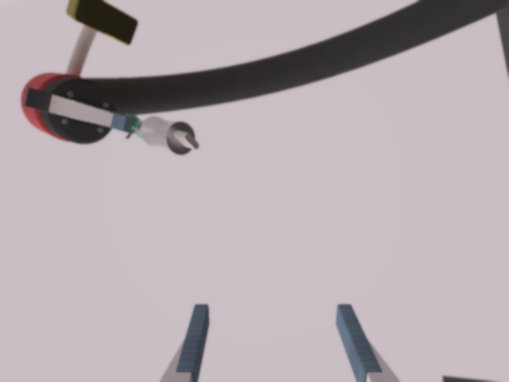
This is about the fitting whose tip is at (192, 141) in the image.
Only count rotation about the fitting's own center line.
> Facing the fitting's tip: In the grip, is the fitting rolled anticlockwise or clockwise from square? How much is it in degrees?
clockwise, 27 degrees
